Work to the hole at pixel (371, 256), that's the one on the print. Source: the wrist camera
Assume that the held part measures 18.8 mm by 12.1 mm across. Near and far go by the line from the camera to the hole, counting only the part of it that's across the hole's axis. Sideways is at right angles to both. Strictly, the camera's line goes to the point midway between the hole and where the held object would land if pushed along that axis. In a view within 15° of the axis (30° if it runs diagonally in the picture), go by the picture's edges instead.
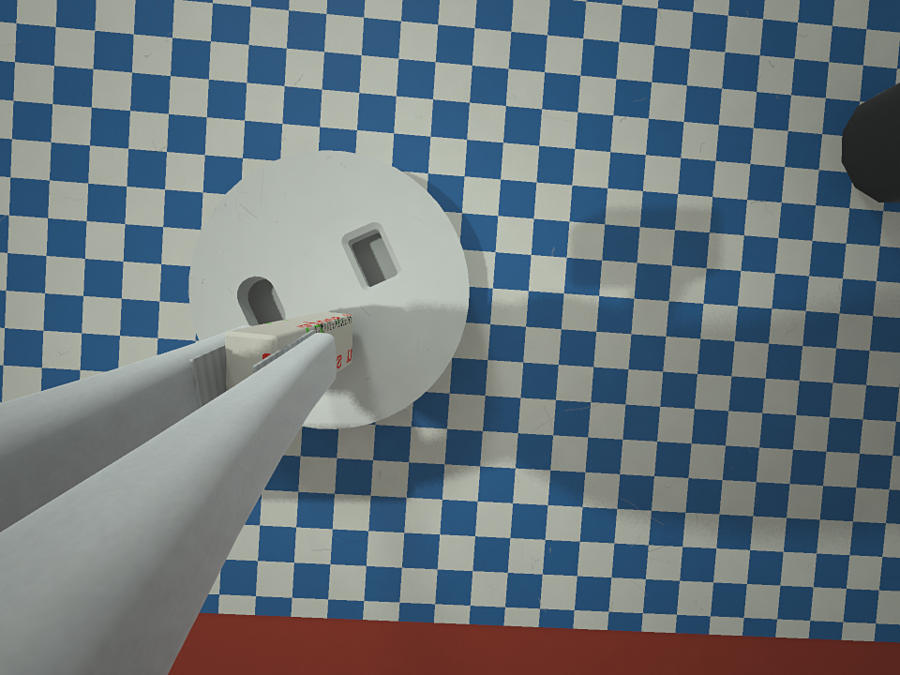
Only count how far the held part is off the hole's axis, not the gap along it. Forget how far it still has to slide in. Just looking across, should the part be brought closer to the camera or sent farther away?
closer

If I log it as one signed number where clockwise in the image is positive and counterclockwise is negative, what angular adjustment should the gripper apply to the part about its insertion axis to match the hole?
-29.4°

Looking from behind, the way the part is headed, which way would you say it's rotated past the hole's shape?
Clockwise.

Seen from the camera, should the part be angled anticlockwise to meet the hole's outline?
Yes

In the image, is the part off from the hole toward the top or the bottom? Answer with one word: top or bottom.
bottom

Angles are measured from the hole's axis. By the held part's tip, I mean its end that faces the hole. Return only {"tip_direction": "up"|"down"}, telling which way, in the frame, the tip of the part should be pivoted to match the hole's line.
{"tip_direction": "down"}
